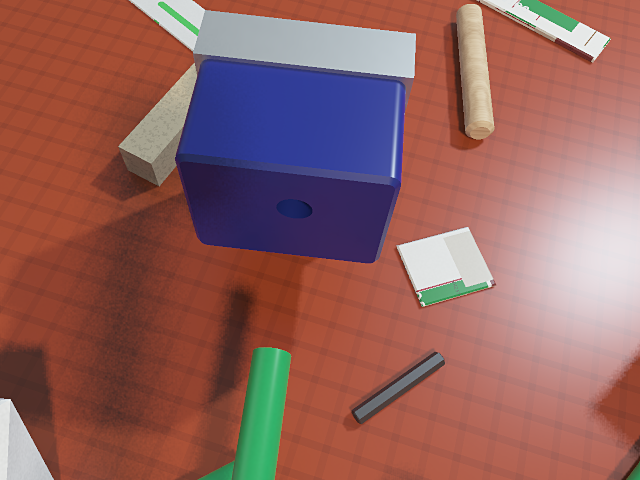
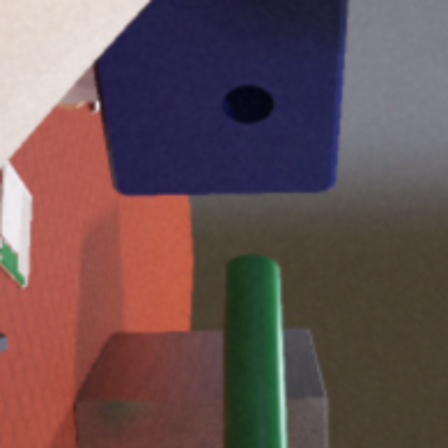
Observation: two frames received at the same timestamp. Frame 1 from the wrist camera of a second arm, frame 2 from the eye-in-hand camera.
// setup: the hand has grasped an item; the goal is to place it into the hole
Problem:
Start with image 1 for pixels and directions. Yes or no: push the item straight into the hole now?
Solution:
Yes. It's lined up and straight, so slide it straight in.
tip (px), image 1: (272, 353)
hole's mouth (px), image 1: (294, 209)
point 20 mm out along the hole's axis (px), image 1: (283, 283)
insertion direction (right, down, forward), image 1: [0.11, -0.88, 0.47]
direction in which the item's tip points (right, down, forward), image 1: [0.11, -0.88, 0.47]
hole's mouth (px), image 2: (248, 104)
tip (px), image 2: (250, 272)
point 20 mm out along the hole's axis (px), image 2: (249, 189)
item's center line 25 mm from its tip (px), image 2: (254, 420)
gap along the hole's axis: 36.7 mm
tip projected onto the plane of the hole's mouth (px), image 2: (247, 103)
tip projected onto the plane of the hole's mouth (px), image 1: (293, 209)
